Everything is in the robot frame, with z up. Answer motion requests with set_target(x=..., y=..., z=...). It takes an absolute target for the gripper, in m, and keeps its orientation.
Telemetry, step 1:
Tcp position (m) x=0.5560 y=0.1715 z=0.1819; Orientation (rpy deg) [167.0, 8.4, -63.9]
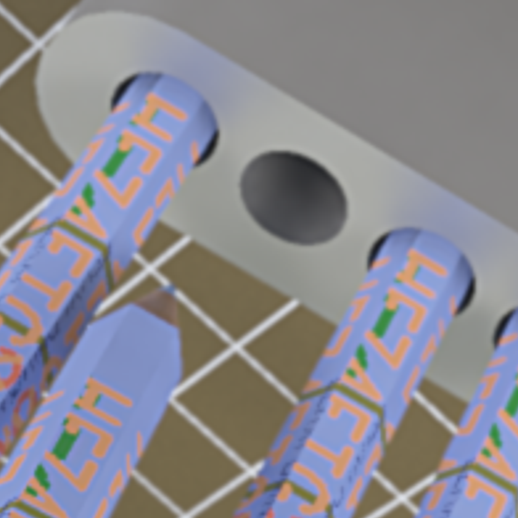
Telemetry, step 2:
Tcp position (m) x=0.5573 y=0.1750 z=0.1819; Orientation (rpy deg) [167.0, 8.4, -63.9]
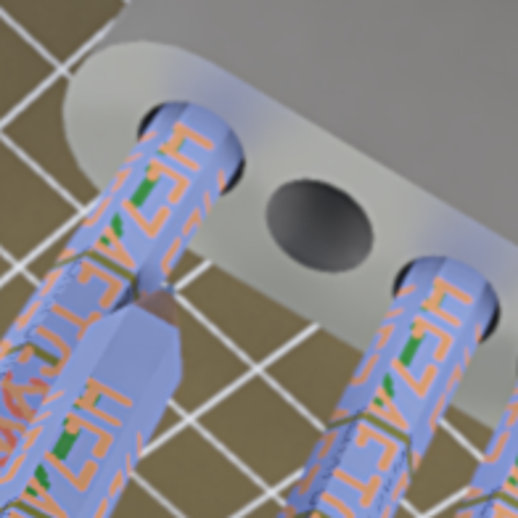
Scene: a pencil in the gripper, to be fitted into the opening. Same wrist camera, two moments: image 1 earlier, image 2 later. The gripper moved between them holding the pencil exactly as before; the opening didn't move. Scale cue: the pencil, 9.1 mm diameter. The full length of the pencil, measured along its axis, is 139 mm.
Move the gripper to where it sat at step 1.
set_target(x=0.5560, y=0.1715, z=0.1819)
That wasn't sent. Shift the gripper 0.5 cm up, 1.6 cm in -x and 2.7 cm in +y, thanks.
set_target(x=0.5413, y=0.2020, z=0.1869)
